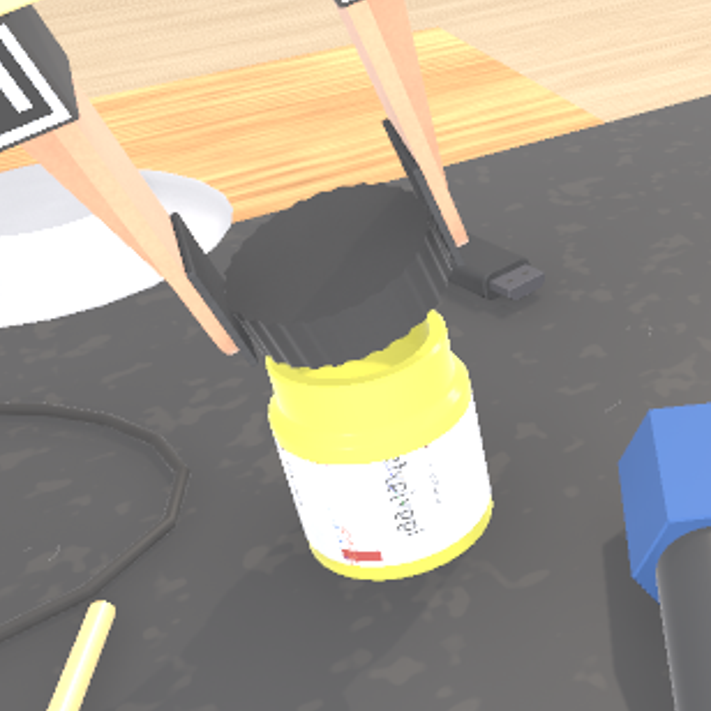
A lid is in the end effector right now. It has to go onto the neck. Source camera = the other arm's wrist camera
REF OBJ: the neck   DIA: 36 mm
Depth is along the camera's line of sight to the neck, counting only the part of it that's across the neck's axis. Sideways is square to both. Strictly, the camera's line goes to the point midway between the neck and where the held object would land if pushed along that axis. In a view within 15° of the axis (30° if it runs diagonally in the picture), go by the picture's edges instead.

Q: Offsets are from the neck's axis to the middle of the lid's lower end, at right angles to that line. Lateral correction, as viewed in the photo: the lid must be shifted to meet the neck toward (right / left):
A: Left

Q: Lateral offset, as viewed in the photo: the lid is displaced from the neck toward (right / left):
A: Right

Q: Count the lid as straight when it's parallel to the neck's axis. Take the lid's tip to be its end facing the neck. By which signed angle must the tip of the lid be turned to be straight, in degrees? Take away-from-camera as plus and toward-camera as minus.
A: -8°

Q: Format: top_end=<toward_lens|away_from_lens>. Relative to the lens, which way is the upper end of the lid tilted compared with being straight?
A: top_end=toward_lens

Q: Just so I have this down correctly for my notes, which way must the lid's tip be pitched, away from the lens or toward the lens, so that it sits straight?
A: Toward

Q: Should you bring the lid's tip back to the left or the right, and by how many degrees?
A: The left, 13°

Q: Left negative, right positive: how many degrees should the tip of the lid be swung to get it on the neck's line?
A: -13°

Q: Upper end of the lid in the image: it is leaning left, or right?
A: left

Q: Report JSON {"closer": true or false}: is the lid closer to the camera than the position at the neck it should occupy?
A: {"closer": true}
